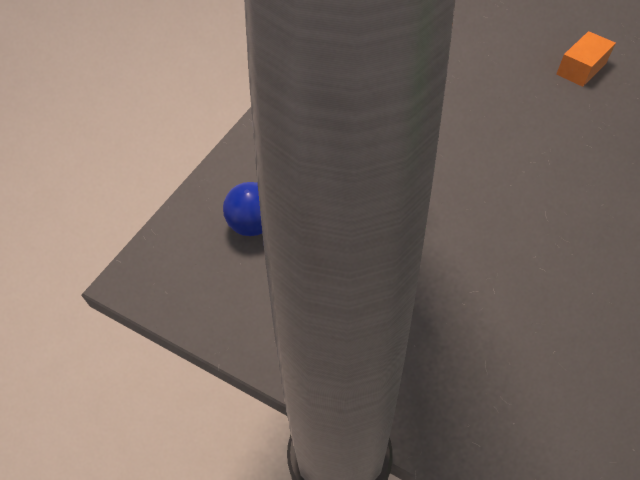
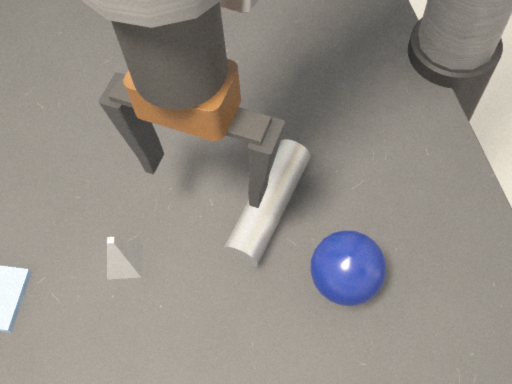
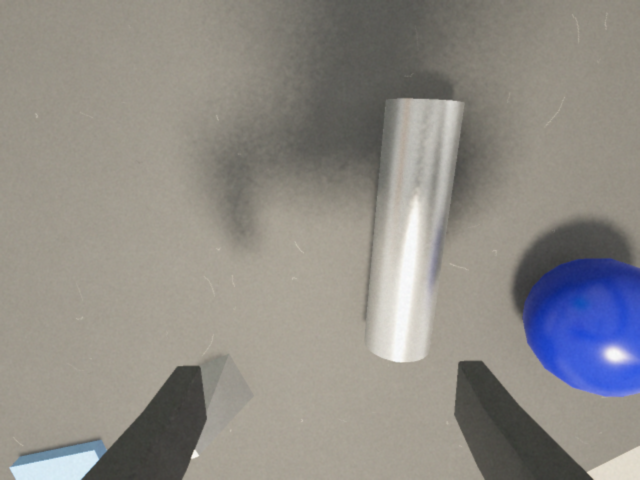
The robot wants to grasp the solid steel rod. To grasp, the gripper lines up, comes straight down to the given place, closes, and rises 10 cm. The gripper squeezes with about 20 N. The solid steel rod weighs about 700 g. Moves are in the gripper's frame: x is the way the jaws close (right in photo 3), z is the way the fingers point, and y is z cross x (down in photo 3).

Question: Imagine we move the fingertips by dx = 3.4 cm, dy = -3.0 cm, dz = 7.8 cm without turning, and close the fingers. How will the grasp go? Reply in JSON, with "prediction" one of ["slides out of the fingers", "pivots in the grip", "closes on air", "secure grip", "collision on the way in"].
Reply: {"prediction": "secure grip"}
